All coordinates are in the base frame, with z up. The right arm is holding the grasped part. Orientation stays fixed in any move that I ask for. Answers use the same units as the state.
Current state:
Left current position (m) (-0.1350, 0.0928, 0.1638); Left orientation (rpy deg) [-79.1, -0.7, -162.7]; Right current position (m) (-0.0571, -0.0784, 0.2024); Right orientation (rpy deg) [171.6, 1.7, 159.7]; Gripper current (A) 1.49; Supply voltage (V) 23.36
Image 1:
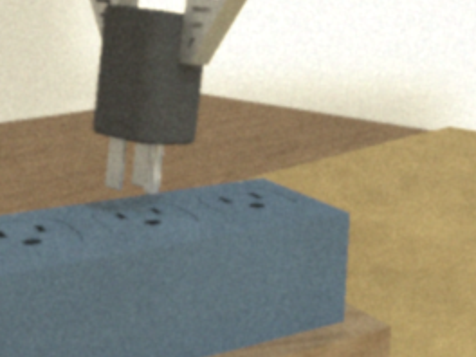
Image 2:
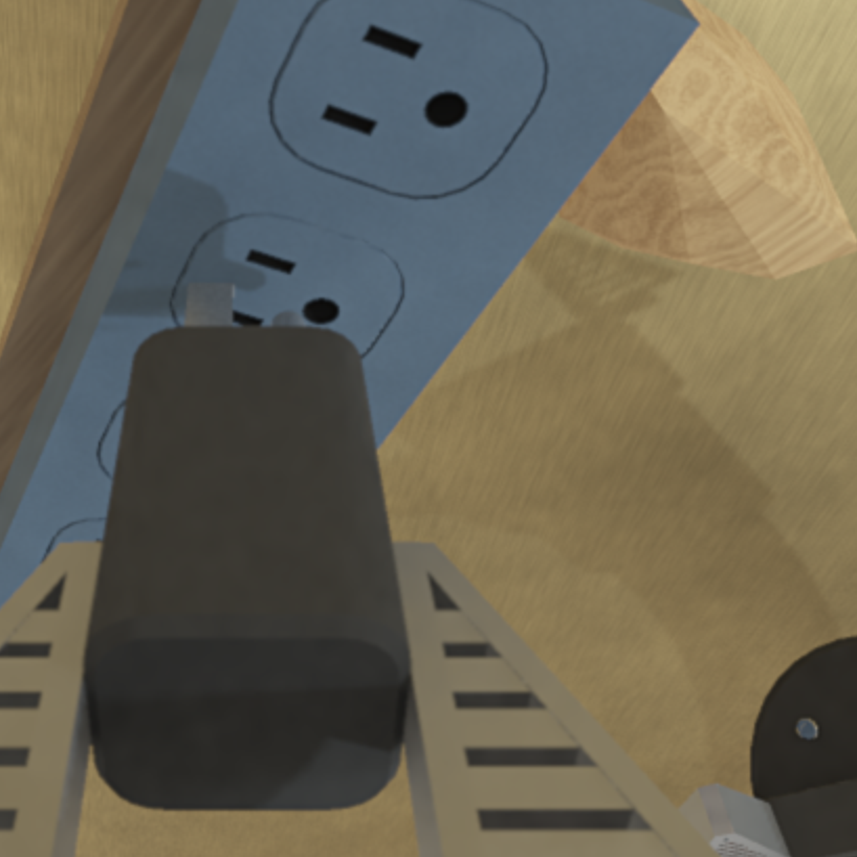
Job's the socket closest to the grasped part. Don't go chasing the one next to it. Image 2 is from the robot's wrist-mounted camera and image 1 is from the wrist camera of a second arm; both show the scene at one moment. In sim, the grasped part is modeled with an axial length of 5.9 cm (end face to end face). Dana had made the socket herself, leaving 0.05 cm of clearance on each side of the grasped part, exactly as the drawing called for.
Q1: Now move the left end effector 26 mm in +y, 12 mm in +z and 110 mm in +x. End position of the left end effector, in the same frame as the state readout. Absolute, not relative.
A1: (-0.0250, 0.1188, 0.1758)
